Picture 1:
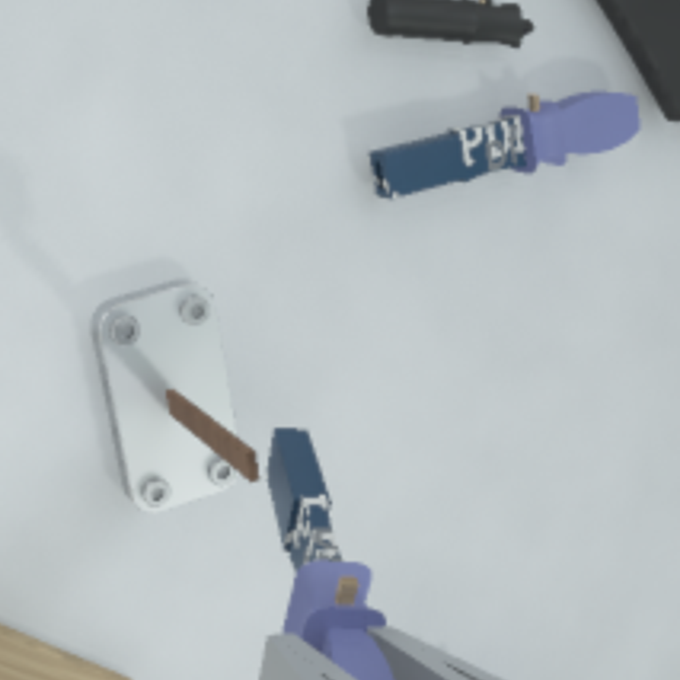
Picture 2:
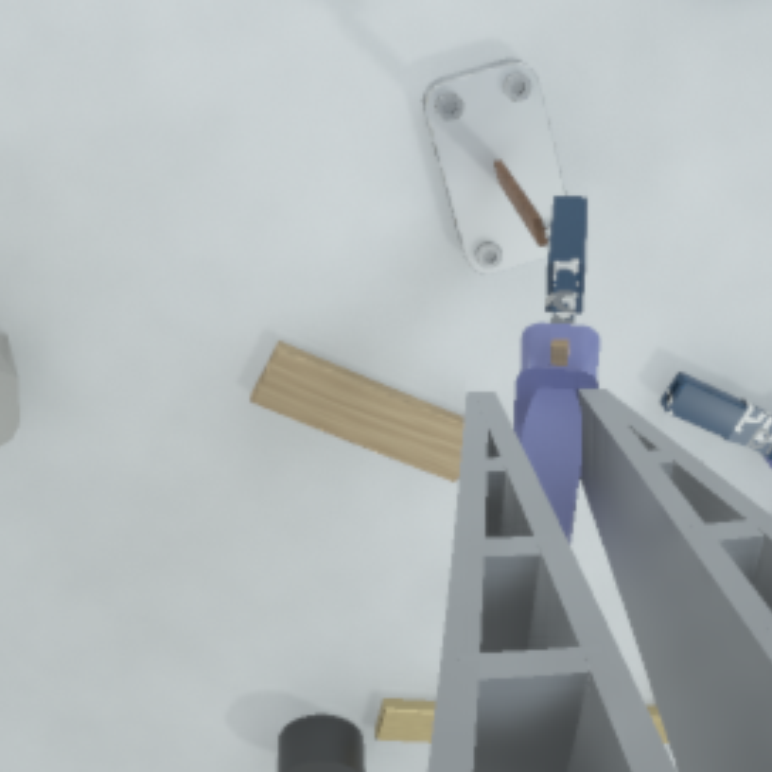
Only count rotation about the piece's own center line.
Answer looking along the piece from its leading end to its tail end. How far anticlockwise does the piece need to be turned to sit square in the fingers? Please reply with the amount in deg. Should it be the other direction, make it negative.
5.4
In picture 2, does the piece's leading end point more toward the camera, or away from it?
Away
